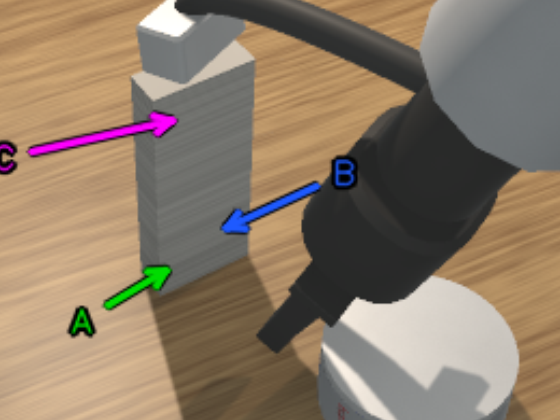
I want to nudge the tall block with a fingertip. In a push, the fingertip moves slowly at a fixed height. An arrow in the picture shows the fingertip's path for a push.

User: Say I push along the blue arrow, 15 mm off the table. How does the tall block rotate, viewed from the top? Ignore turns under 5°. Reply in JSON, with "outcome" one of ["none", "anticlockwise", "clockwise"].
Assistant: {"outcome": "none"}

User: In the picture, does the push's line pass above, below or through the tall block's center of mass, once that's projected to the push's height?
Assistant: Through it

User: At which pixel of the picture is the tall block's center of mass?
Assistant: (194, 172)

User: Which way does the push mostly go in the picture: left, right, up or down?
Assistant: left

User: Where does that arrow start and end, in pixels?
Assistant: From (316, 186) to (226, 227)
